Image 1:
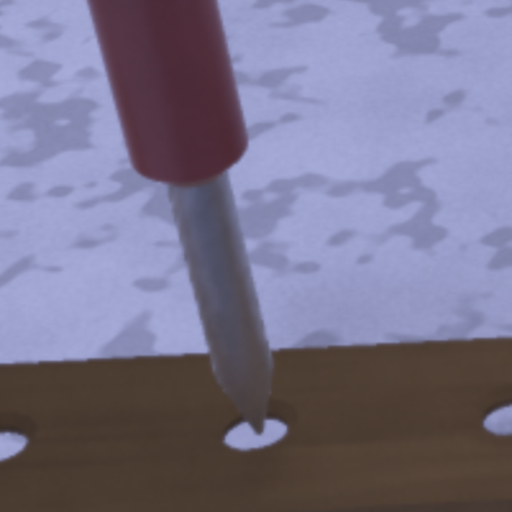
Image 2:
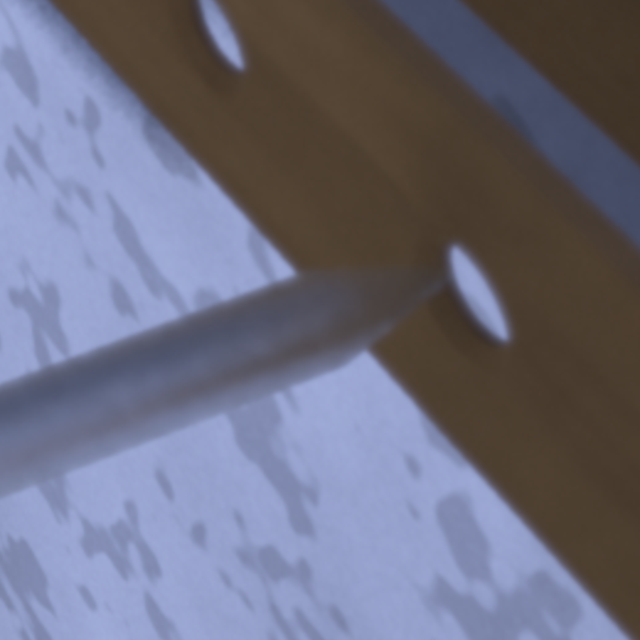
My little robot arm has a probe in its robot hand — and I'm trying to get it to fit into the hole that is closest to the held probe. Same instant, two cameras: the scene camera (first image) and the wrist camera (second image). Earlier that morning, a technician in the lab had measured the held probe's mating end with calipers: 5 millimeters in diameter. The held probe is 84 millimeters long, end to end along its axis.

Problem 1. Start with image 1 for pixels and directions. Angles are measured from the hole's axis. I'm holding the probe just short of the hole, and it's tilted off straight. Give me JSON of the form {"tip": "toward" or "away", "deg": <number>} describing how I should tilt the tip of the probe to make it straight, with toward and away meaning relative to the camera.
{"tip": "toward", "deg": 8}

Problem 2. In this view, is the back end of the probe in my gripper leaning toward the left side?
Yes

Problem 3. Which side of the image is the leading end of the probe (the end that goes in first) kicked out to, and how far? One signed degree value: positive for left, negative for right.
-2°

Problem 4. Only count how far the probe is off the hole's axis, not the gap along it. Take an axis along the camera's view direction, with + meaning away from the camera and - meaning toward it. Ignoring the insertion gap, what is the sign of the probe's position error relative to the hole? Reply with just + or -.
-
